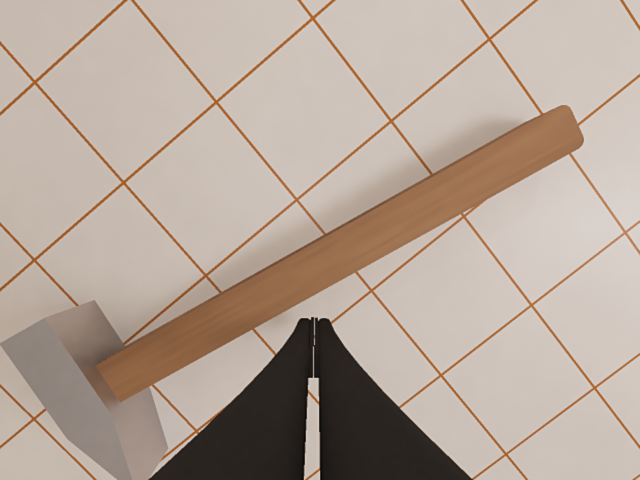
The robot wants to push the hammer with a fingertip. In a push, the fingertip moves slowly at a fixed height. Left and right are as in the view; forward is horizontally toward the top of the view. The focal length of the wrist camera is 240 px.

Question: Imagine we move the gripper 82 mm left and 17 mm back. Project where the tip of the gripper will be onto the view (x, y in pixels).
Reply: [133, 364]

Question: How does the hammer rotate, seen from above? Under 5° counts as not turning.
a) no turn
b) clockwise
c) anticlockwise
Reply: c

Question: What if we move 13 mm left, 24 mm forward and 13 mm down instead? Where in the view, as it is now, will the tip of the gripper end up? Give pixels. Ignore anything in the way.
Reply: [289, 268]

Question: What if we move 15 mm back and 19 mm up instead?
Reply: [314, 386]
